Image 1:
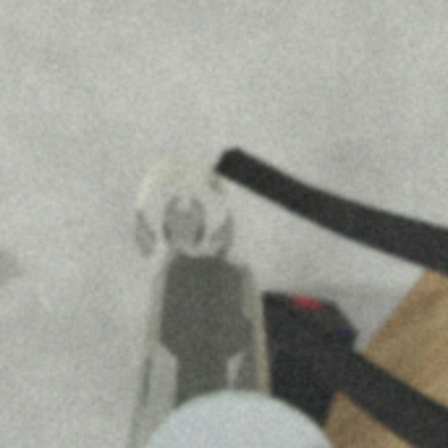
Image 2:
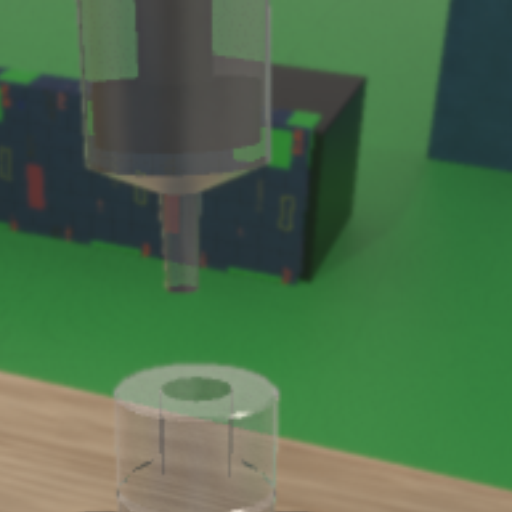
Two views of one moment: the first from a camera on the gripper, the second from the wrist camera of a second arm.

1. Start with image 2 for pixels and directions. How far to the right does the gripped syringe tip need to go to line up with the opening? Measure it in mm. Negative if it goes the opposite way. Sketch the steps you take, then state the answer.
Tip at (182, 289), opening at (196, 388)
Gap along the axis ≈ 13.1 mm
Pushed straight in, it lands at (183, 404)
Its miss has a component of 13.2 px to the left
Scale that way ≈ 8.86 px/mm
Offset = 13.2 / 8.86 = 1.5 mm
Answer: 1.5

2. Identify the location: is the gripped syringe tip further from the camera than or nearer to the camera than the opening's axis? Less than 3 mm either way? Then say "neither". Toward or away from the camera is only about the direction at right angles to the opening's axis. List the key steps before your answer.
Image 2: tip at (182, 289), opening at (196, 388)
Image 1: tip at (205, 272), opening at (184, 230)
Let g be the gap along the axis, d the offset away from image 2's camera, and s the offset to the right in image 2
s ≈ -1.5 mm
In image 2 it looks 10.6 mm out along the axis: 0.94 g + 0.34 d = 10.6
In image 1 it looks 4.0 mm across the axis (right is positive): -0.9 d + 0.44 s = 4.0
Solving: g = 13.1 mm, d = -5.2 mm
Answer: Nearer

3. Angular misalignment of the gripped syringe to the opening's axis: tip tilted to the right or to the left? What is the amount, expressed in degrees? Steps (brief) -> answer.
Tip at (182, 289)
20 mm back along its center line: (176, 96)
If it were straight, that would be at (181, 96)
The difference has a component of 5.5 px to the left
At about 9.93 px/mm, that's 5.5 / 9.93 = 0.6 mm
Its tail end leans asin(0.6 / 20) = 2° that way, so its tip points to the right
Answer: Right, 2°
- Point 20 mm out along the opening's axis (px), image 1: (183, 264)
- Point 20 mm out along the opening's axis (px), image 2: (196, 216)
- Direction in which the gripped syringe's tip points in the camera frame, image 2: [0.03, 0.94, 0.34]
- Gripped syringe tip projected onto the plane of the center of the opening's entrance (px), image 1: (204, 249)
